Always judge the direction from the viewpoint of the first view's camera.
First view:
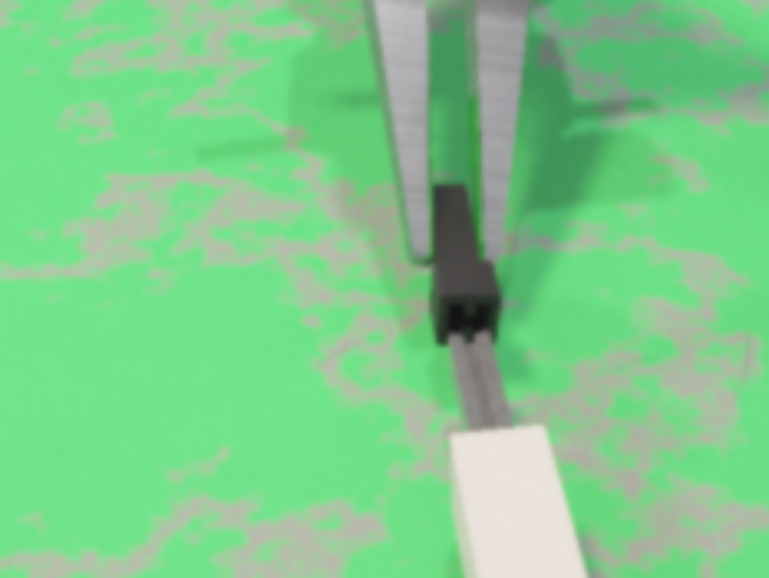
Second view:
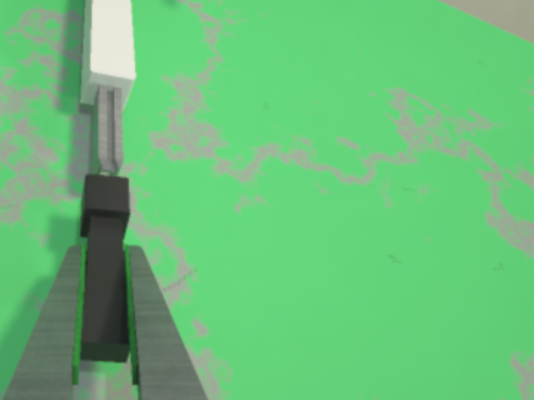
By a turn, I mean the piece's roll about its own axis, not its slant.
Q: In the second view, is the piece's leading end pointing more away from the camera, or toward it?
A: away
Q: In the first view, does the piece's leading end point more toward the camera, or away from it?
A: toward
